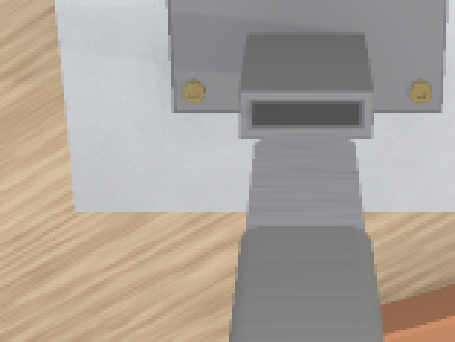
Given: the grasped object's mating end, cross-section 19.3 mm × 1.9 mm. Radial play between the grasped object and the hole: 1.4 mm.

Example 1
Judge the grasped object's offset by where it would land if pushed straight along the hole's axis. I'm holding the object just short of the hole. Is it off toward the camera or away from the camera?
It's off away from the camera.
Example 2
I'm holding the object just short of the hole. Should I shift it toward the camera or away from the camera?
I should shift it toward the camera.
